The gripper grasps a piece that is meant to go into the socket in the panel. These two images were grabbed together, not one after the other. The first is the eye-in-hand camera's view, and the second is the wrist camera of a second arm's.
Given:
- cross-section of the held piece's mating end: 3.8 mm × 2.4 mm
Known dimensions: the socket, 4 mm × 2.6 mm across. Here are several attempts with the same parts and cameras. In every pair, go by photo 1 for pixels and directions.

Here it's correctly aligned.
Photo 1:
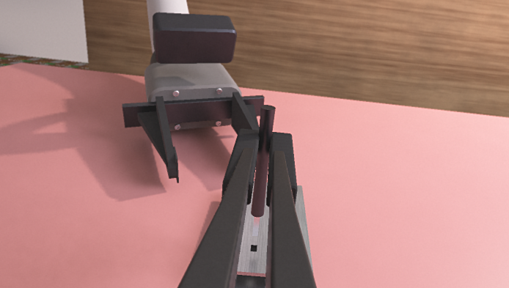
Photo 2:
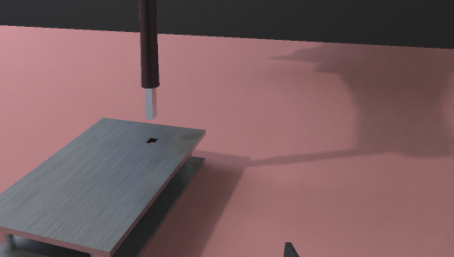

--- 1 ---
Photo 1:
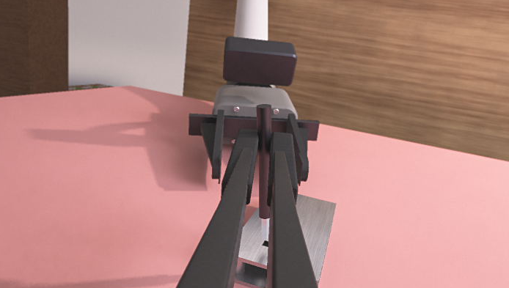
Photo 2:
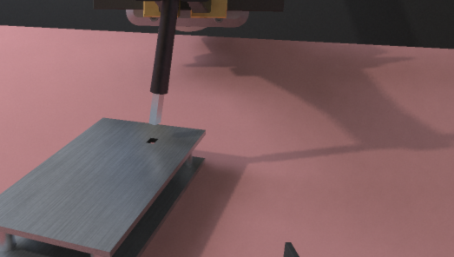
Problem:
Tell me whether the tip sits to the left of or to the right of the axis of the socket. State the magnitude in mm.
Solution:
0.6 mm left
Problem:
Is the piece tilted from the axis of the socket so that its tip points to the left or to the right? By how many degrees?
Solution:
8.1° right
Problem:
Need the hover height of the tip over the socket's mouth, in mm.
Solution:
5.1

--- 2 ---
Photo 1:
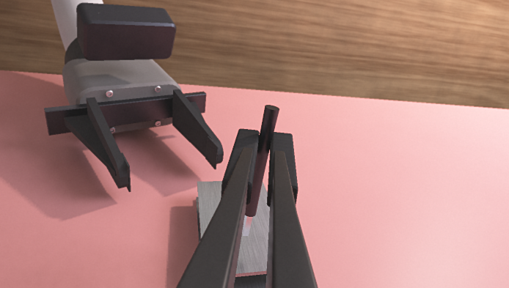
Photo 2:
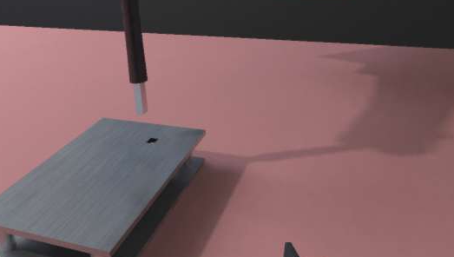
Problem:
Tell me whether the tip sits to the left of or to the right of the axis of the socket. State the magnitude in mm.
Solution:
3.6 mm right
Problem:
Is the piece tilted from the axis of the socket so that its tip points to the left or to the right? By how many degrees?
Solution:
4.3° left
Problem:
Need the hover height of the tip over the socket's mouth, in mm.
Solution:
8.9

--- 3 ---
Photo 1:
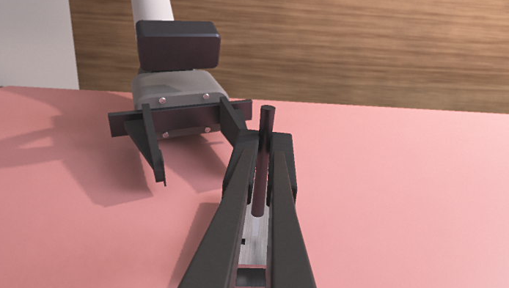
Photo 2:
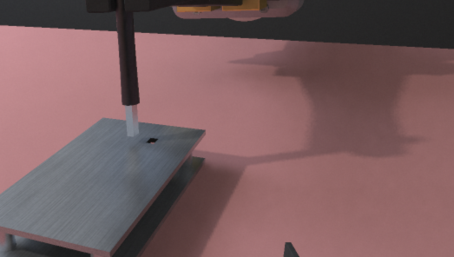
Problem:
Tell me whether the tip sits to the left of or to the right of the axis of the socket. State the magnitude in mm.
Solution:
5.6 mm right
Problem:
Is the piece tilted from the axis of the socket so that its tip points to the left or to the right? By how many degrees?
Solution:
2.6° left
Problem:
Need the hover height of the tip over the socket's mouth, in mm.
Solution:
2.4
